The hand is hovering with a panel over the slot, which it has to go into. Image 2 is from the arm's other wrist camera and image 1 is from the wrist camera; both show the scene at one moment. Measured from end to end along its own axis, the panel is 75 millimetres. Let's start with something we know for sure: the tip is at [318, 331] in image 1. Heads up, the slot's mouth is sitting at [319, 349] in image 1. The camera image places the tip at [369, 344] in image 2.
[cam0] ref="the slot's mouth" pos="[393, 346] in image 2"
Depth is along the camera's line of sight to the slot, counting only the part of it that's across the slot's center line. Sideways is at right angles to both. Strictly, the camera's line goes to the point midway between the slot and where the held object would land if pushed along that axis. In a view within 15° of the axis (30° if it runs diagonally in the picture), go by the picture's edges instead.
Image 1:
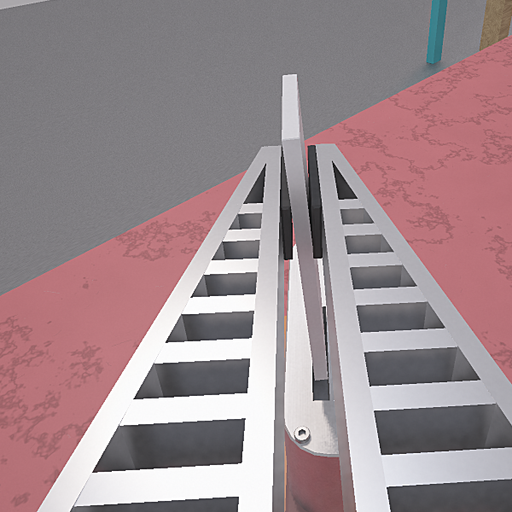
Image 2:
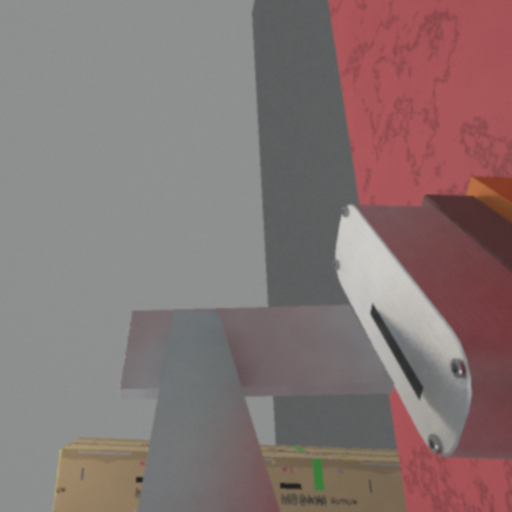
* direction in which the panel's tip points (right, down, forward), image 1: [0.08, 0.83, 0.54]

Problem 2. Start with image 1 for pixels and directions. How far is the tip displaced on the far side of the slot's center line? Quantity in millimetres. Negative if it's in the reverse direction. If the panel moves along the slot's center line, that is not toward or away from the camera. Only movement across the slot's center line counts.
1

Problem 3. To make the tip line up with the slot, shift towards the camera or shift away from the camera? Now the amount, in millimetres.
1 mm towards
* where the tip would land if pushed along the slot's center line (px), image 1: [318, 346]
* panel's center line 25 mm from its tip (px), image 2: [286, 346]
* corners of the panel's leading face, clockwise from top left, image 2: [349, 304], [394, 383], [393, 393], [349, 313]

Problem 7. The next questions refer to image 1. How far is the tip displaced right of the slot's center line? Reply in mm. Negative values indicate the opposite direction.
0

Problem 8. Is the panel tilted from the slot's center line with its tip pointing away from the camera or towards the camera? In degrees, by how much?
1 deg away

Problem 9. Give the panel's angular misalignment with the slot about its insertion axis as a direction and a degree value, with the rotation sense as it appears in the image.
anticlockwise 2 deg

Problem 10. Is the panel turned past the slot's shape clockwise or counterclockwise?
counterclockwise
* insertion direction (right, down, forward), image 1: [0.02, 0.84, 0.54]
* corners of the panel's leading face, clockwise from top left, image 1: [310, 291], [320, 289], [328, 379], [315, 380]
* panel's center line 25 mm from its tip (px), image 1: [310, 269]
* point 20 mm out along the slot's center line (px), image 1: [318, 302]
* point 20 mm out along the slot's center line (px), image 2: [327, 343]
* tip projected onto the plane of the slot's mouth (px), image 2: [391, 344]

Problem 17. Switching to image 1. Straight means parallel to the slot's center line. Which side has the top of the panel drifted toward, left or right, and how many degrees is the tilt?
Left, 4°

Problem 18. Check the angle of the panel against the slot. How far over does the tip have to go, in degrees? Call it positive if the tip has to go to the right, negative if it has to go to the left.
-4°

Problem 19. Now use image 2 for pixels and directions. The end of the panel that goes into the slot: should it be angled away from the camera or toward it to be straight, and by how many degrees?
Away from the camera, 2°

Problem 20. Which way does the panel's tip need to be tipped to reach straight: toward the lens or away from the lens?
Away from the lens, by 2°.
